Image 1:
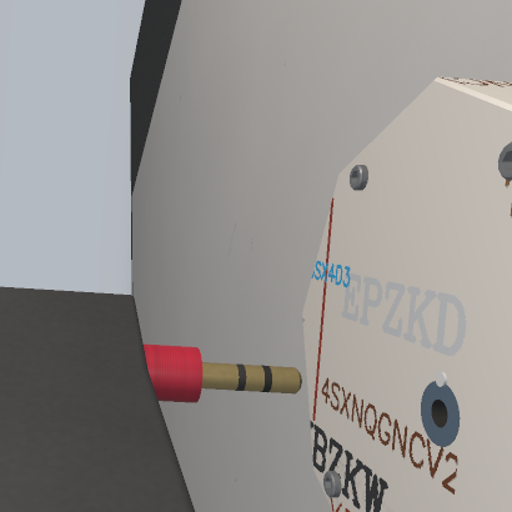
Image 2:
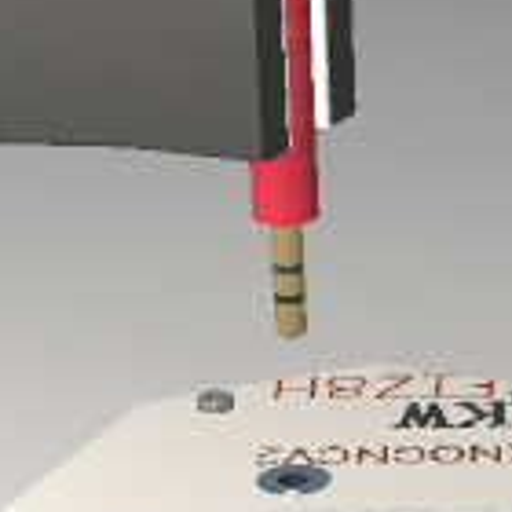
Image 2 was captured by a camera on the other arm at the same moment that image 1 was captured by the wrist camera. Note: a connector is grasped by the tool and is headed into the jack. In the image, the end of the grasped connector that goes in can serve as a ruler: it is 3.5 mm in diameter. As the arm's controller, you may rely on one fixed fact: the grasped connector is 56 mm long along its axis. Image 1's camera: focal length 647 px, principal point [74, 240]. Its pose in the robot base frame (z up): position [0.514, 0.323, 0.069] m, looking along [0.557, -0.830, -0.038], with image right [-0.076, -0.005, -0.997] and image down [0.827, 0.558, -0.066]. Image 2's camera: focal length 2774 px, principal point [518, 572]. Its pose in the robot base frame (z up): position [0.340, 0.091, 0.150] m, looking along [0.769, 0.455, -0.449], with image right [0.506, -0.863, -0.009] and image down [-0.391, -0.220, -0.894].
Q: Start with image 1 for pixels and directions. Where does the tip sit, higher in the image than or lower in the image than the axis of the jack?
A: Higher
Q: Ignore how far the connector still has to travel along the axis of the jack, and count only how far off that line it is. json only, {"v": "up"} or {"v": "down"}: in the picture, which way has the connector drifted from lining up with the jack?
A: {"v": "up"}
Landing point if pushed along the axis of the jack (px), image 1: [438, 388]
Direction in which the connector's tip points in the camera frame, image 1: [1.00, 0.07, 0.04]
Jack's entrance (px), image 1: [439, 413]
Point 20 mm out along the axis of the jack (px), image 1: [294, 405]
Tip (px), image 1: [298, 380]
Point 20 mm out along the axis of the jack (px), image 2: [285, 318]
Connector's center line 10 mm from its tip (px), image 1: [225, 376]
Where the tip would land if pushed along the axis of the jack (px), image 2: [299, 491]
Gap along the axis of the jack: 19 mm
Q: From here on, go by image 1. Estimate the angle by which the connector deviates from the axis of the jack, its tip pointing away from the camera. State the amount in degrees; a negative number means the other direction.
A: 0
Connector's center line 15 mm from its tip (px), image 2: [285, 206]
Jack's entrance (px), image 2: [293, 479]
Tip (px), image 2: [291, 334]
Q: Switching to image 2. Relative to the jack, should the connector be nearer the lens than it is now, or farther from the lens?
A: Farther
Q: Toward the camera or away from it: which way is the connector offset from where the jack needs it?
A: Toward
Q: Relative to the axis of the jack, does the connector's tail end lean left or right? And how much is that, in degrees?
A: 0°
